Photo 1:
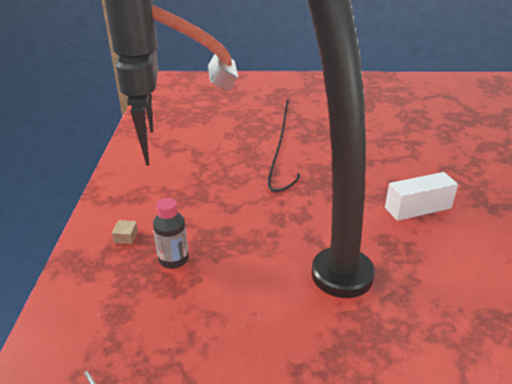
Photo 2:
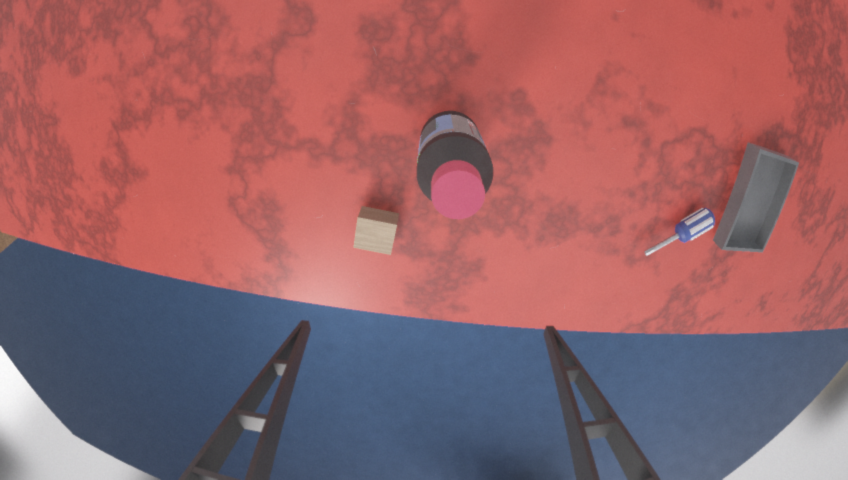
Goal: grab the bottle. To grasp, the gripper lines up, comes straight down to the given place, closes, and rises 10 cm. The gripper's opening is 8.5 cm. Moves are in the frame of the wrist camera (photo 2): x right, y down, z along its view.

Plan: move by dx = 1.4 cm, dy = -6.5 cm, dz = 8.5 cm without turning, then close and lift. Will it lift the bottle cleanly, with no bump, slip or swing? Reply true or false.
true

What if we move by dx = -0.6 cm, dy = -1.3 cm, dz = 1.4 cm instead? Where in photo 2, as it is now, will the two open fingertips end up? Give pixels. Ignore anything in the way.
(305, 285) and (521, 290)

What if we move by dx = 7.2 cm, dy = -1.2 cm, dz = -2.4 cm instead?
(529, 303) and (734, 293)
